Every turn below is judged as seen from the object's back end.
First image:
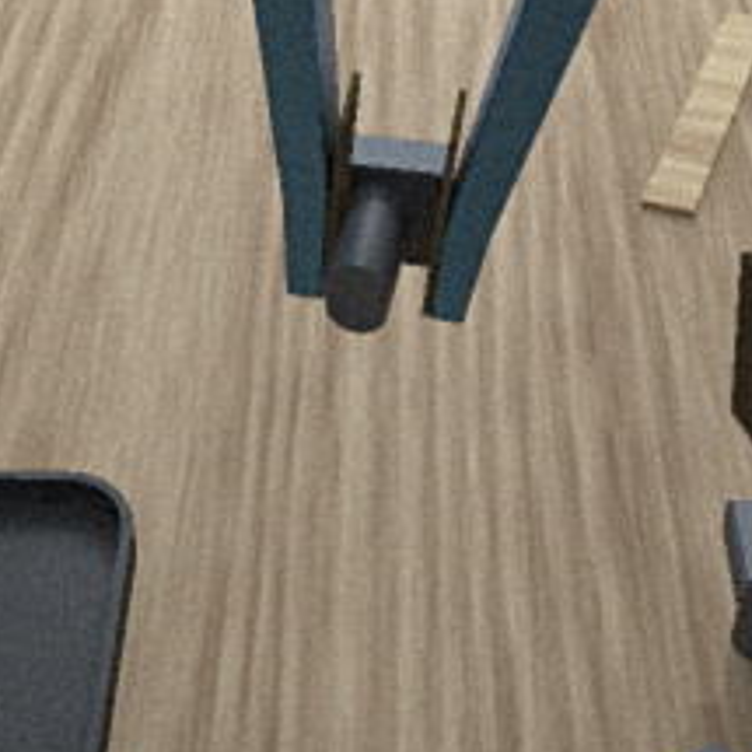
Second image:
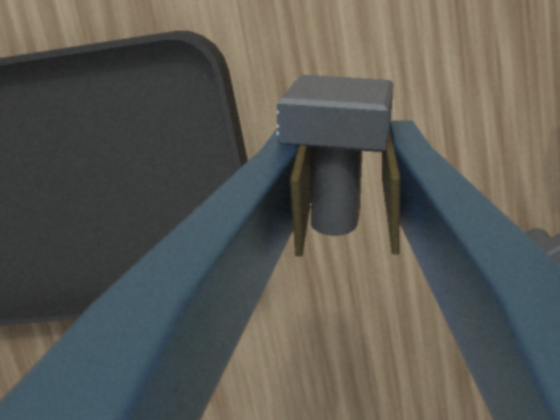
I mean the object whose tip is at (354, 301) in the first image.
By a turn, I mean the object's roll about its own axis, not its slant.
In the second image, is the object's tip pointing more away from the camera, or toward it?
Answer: away
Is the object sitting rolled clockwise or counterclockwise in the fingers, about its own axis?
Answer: clockwise
